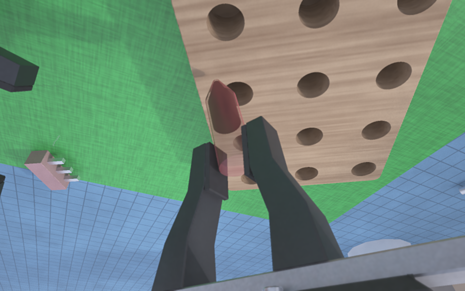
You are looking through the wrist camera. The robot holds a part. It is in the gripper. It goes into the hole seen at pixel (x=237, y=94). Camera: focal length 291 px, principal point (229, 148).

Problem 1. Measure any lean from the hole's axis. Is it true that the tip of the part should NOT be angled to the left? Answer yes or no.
yes
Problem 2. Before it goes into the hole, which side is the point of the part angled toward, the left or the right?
It's angled toward the left.
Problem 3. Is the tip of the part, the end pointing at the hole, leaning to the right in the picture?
No
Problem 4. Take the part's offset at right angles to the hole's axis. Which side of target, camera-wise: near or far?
Near.
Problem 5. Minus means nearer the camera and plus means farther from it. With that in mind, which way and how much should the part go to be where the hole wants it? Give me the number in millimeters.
+11.3 mm
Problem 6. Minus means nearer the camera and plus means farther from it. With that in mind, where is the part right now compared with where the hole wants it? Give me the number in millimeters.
-11.3 mm
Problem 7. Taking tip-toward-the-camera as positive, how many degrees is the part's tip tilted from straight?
2 degrees
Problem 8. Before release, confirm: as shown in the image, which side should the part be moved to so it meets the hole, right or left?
Right
